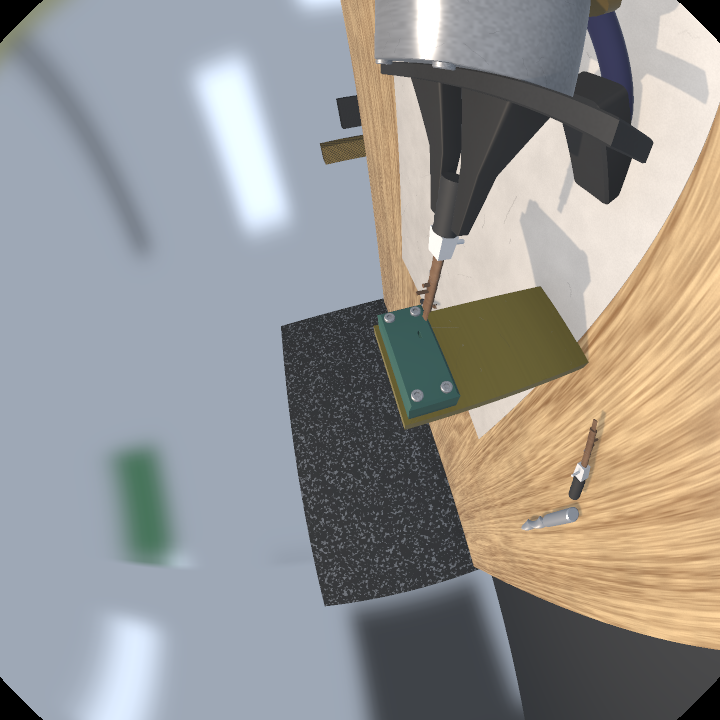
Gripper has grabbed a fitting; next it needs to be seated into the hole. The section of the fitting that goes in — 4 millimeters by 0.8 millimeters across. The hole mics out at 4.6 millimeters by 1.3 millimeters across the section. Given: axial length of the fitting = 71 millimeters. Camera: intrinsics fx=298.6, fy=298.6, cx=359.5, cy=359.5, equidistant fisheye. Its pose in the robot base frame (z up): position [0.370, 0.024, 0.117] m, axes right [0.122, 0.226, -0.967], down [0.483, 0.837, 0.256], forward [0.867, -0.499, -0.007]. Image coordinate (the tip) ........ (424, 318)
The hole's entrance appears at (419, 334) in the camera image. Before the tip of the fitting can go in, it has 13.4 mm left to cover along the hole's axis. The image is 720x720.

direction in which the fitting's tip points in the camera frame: [0.00, 0.55, 0.83]
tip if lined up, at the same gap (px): (420, 319)
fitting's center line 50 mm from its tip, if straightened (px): (430, 234)
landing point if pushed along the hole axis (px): (422, 333)
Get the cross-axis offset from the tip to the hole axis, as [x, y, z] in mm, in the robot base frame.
[0.0, 0.0, 1.8]
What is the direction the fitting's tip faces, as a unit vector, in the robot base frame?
[0.99, 0.05, 0.14]
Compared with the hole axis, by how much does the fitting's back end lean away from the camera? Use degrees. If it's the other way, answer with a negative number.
6
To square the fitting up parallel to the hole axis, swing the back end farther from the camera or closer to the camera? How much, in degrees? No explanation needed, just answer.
closer, 6 degrees
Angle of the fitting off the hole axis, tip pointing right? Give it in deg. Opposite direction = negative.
-6
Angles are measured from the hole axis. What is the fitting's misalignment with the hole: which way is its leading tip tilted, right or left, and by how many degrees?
Left, 6 degrees
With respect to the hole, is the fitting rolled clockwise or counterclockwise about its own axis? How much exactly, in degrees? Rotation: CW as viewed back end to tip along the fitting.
Can't tell exactly from this view: somewhere between 19 degrees clockwise and 17 degrees counterclockwise. I'd look again from closer, or from another side.
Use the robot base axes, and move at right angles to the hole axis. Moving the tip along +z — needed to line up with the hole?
yes
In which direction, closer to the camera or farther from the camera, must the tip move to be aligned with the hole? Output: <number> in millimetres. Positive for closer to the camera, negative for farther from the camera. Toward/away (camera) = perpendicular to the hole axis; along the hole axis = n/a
0.7
